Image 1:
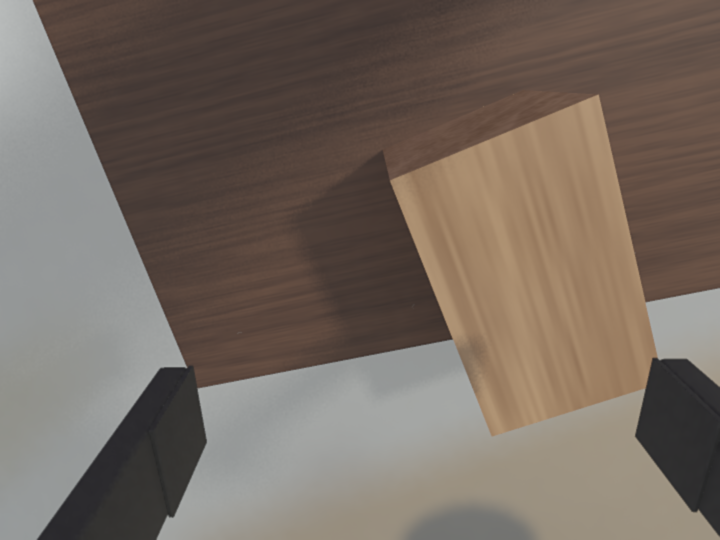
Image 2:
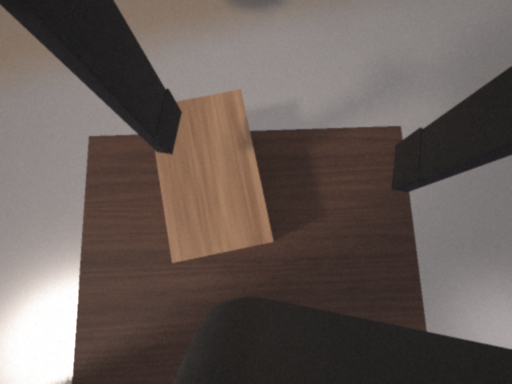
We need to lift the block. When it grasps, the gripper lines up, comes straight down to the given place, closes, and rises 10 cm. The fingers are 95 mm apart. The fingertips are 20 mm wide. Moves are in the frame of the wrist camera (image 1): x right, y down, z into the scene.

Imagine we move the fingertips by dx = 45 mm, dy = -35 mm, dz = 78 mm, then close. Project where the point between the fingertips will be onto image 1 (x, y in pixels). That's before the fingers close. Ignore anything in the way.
(513, 251)

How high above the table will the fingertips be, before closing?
28 mm

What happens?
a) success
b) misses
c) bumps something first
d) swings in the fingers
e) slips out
a

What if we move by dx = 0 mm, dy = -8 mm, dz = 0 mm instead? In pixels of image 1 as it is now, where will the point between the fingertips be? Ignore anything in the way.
(419, 363)

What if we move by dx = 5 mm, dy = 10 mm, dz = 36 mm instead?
(421, 401)
